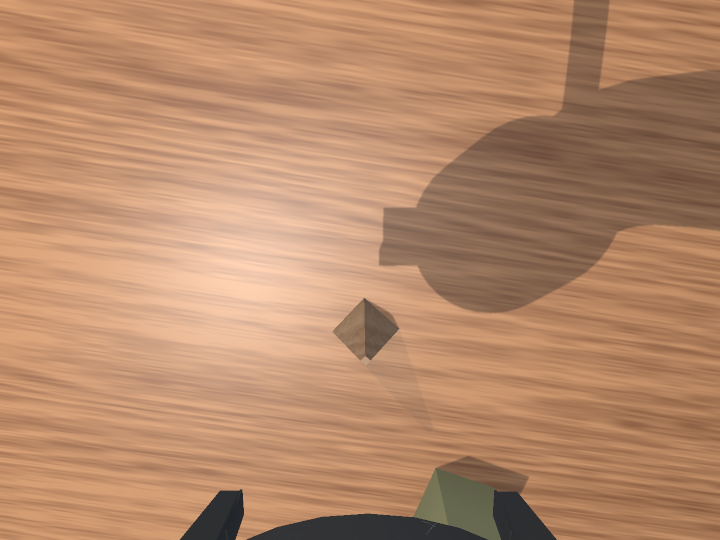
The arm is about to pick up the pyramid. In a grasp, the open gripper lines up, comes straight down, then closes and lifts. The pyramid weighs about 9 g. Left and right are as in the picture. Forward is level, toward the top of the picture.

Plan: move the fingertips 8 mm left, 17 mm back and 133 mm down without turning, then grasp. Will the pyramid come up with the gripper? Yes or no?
No

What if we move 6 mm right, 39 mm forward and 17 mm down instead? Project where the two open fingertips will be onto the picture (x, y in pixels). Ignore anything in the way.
(270, 352) and (508, 352)
